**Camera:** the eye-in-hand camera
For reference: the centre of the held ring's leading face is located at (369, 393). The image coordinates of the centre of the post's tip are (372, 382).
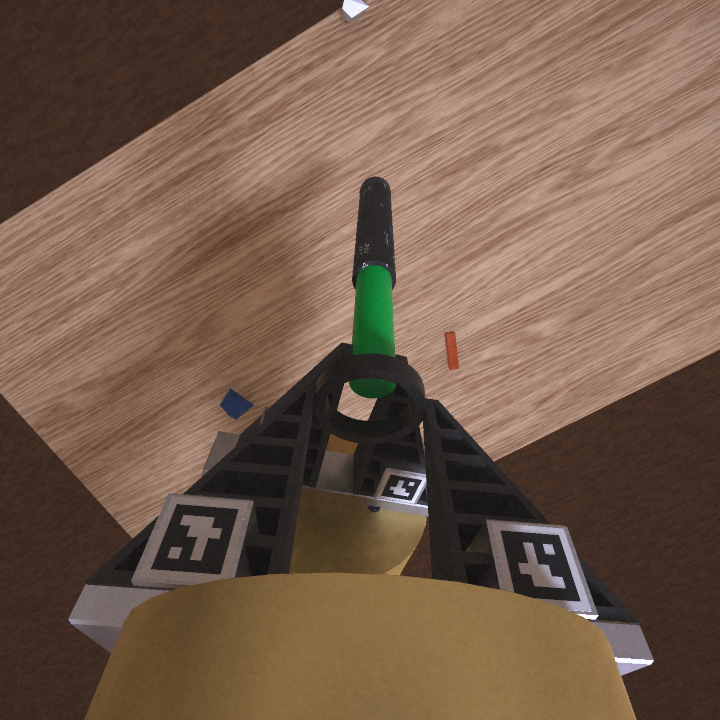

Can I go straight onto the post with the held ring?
Yes. It's lined up and straight, so push it straight on.

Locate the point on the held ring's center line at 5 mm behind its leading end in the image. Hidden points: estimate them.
(369, 406)

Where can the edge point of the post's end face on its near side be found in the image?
(372, 365)

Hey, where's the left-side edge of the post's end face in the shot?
(348, 381)

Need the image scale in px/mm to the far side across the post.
2.3

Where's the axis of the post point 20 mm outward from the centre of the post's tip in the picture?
(371, 436)

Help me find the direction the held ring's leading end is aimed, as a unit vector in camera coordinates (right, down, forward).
[0.03, -0.67, 0.74]

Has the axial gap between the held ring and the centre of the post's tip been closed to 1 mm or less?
no

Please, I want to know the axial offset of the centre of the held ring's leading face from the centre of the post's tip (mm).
4.2

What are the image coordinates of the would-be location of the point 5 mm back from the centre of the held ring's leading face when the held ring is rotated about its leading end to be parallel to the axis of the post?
(369, 406)

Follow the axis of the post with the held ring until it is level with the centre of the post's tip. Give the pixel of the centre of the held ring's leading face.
(370, 383)
